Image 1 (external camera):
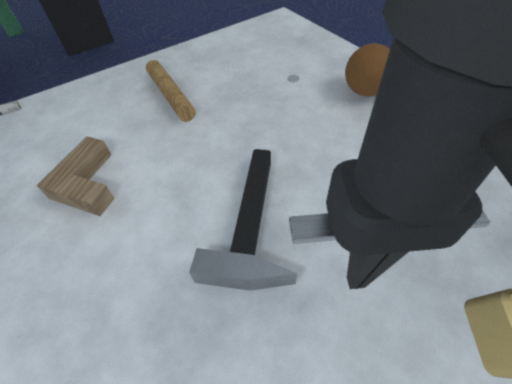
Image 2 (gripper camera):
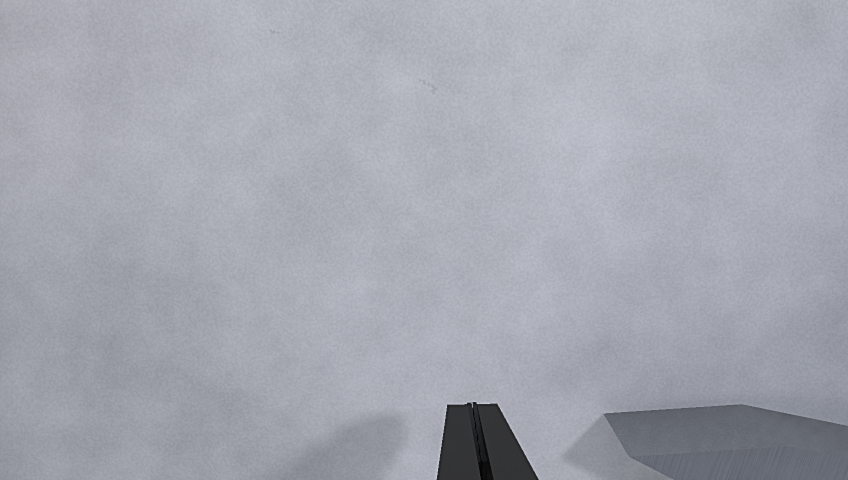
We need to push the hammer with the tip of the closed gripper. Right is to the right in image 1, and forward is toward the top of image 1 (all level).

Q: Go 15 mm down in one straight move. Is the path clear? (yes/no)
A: yes
